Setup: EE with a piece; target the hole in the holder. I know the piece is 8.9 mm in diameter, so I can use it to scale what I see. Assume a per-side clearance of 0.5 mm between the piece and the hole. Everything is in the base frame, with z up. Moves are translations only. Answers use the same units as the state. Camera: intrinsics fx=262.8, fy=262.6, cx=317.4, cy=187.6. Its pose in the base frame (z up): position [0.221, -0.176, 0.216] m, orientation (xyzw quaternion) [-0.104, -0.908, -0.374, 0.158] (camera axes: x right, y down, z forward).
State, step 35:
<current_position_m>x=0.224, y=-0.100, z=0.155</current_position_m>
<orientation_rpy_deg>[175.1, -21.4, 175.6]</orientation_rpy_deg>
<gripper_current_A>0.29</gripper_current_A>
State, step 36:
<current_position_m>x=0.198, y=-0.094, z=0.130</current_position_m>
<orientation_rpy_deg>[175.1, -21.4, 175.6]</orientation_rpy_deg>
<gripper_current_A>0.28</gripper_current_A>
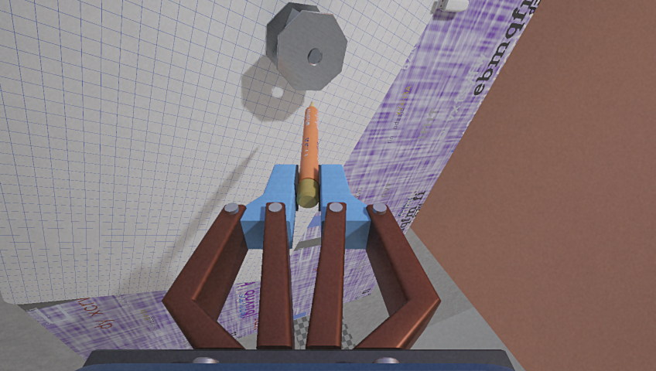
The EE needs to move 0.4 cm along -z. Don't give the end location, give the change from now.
x=0.000, y=0.000, z=-0.004
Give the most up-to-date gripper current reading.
0.28 A
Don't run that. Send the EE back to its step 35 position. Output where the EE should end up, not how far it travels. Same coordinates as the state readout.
x=0.224, y=-0.100, z=0.155
